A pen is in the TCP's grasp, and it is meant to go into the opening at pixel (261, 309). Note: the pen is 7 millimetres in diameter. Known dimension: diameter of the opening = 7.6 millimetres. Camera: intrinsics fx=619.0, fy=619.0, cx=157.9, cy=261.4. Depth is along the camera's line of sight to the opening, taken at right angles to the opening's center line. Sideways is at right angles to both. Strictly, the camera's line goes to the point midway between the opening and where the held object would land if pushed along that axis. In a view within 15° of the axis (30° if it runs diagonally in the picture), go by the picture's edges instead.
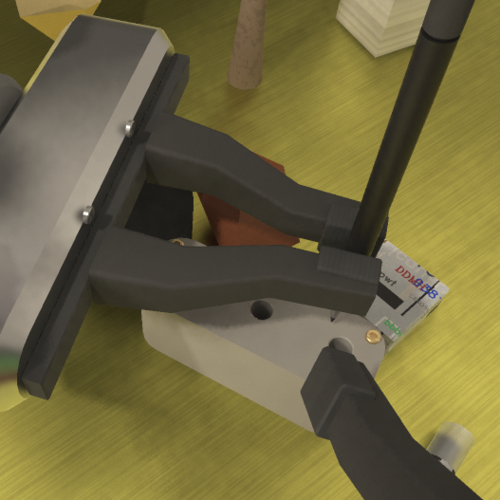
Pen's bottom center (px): (331, 321)
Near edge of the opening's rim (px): (258, 318)
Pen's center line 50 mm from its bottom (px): (366, 229)
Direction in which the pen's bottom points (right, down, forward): [0.05, 0.56, 0.83]
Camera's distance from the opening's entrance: 21.4 cm
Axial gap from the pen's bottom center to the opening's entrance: 3.7 mm
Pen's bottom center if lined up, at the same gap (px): (263, 303)
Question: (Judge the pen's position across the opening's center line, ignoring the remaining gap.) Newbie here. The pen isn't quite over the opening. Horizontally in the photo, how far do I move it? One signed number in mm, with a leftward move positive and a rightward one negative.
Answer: +22.7 mm
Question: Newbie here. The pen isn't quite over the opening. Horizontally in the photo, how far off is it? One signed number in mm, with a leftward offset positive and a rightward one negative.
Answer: -22.7 mm
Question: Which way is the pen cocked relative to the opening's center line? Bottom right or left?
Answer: Right
